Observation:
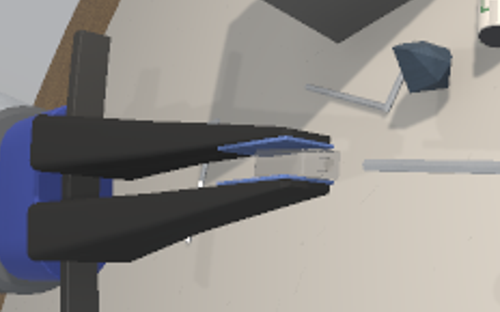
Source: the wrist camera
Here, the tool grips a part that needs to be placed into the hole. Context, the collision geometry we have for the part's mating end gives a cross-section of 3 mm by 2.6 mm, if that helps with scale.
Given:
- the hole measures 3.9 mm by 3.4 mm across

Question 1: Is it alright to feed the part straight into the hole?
Yes. It's lined up and straight, so push it straight in.

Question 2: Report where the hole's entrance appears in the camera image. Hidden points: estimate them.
[329, 164]

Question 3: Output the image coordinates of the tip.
[365, 165]

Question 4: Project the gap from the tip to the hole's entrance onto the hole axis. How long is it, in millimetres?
11.5 mm

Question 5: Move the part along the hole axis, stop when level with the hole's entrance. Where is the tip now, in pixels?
[329, 164]
